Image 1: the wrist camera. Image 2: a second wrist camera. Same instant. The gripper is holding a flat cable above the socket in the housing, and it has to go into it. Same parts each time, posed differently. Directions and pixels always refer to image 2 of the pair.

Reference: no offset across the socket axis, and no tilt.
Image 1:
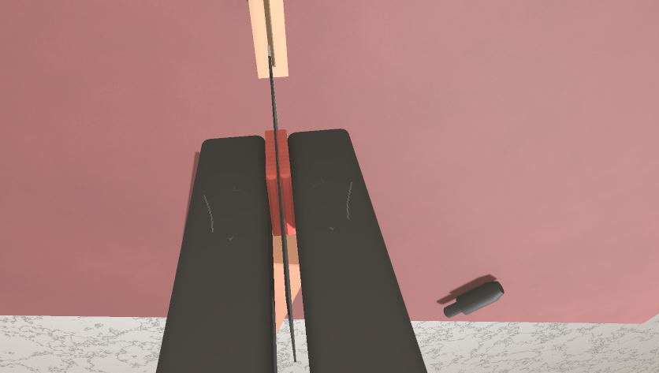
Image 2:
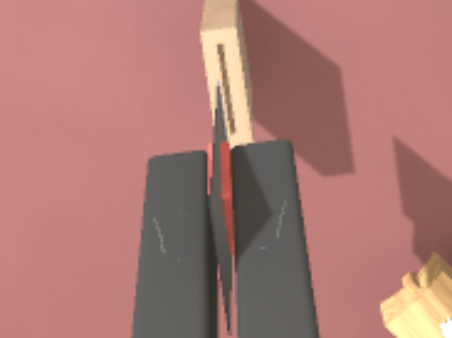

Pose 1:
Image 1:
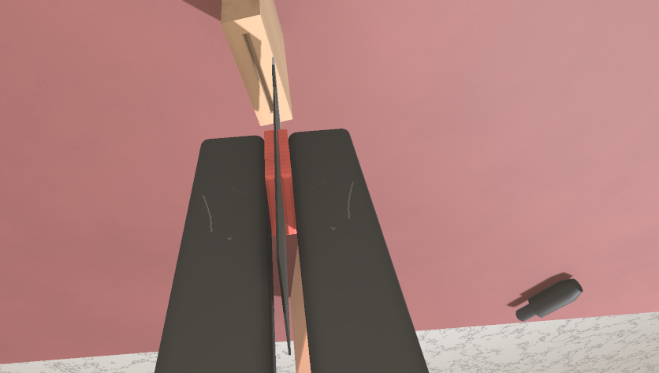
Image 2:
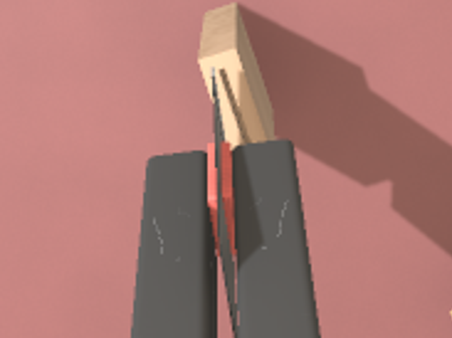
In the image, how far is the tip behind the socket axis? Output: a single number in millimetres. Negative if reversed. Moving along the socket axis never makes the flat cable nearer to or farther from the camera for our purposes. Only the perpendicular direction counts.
-3
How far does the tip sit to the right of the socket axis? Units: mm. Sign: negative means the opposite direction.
-4
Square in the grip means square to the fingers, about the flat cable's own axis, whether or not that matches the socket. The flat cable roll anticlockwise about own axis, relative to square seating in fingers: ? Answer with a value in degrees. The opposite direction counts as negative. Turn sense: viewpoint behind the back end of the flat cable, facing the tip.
0
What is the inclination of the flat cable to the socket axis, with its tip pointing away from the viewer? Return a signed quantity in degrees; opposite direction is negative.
-9
